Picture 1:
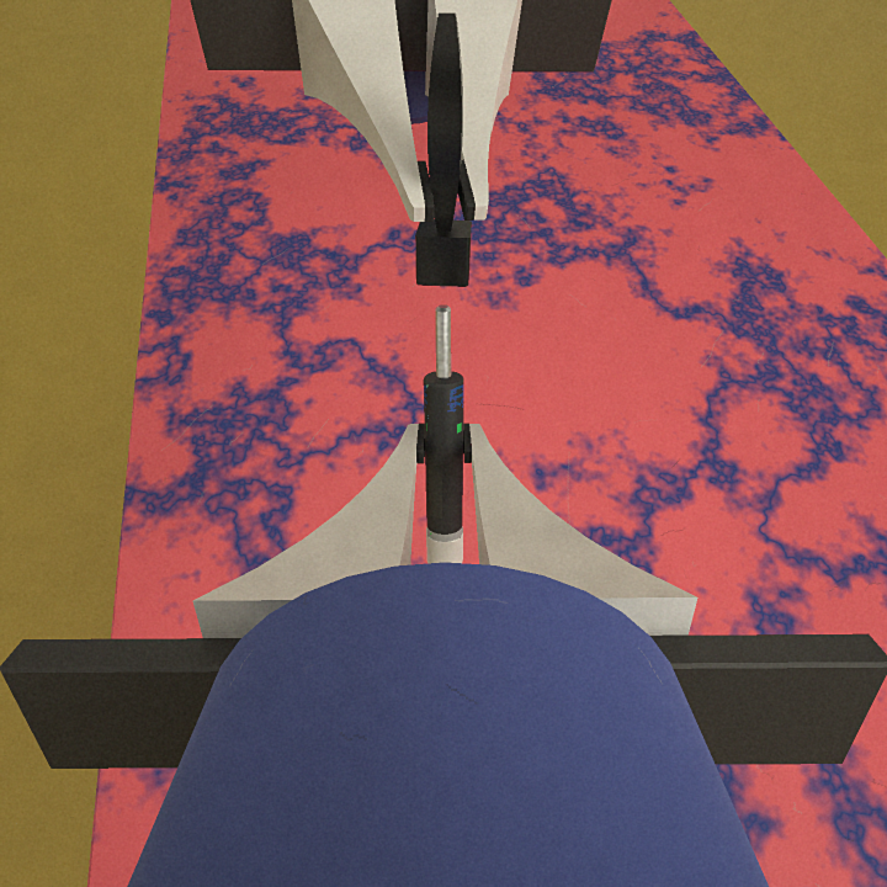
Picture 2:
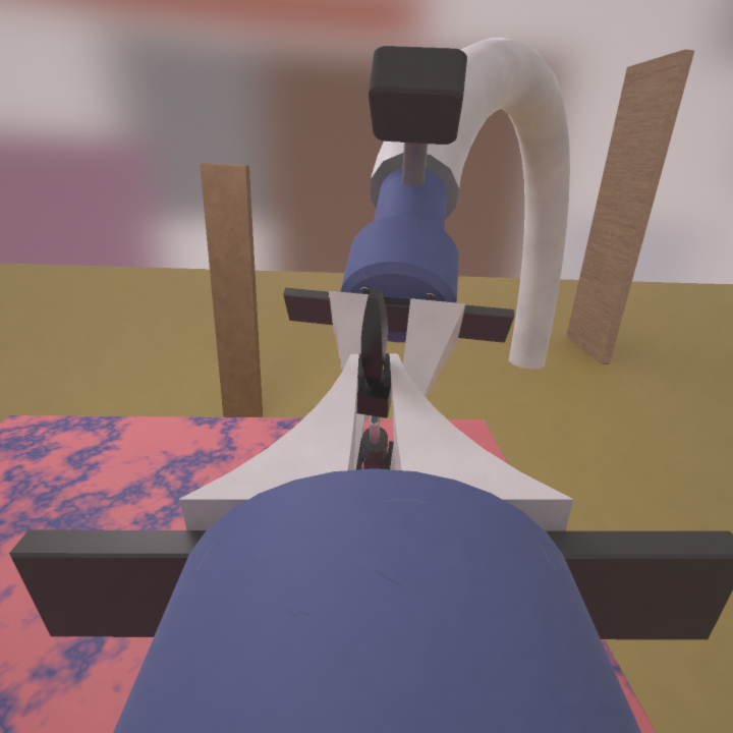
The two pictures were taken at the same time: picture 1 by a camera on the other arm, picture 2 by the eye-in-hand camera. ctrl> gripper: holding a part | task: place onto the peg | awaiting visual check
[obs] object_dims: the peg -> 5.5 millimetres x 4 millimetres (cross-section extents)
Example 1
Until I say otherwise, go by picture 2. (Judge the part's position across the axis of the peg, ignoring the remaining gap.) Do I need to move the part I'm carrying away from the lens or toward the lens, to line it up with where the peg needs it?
I need to move it toward the lens.

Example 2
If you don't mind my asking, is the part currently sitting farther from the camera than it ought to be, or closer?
farther

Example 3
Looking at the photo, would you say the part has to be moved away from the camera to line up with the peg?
No

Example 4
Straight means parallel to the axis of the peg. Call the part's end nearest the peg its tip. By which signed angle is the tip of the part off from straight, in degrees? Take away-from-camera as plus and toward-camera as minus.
-11°

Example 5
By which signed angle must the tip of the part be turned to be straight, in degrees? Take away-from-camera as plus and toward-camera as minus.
+11°

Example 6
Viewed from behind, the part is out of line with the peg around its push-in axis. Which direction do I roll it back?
Counterclockwise

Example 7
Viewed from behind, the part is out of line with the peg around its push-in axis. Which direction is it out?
Clockwise

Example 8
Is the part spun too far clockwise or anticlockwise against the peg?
clockwise

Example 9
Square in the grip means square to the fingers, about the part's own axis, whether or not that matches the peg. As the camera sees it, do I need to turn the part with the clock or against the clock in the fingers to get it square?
against

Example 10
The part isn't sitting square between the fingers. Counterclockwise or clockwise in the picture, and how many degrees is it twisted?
Clockwise, 12°
